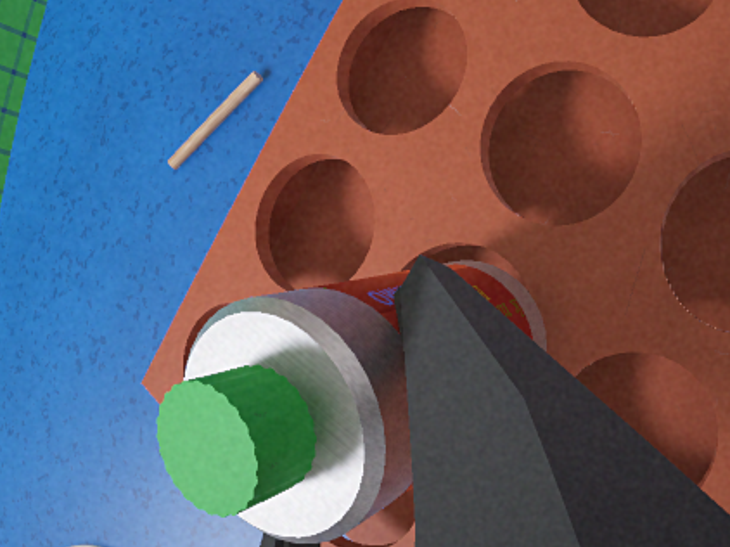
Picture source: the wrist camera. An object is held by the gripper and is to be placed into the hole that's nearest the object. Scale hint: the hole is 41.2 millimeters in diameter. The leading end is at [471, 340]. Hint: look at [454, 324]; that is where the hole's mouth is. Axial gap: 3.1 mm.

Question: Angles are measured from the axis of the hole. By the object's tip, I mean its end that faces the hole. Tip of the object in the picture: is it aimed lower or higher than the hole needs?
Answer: higher

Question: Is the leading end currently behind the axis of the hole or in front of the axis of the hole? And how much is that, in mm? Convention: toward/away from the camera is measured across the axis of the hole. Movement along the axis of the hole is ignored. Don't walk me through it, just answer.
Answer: in front, 5.3 mm

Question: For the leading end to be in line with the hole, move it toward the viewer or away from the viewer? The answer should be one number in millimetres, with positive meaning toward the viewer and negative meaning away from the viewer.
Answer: -5.3

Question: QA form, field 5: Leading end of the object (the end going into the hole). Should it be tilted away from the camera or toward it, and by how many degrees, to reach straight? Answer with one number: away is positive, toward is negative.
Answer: 4°

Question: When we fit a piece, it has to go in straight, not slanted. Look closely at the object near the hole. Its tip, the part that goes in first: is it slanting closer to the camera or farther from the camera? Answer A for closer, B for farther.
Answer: A

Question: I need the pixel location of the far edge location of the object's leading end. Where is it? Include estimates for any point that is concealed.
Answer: [407, 343]

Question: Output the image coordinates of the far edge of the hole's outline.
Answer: [381, 329]

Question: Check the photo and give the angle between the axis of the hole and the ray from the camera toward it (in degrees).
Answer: 22 degrees

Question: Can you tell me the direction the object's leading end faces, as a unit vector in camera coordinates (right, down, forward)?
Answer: [0.59, 0.07, 0.81]

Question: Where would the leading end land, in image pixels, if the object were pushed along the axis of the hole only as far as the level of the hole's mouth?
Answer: [475, 340]

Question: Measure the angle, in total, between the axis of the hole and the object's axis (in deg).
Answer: 10 degrees
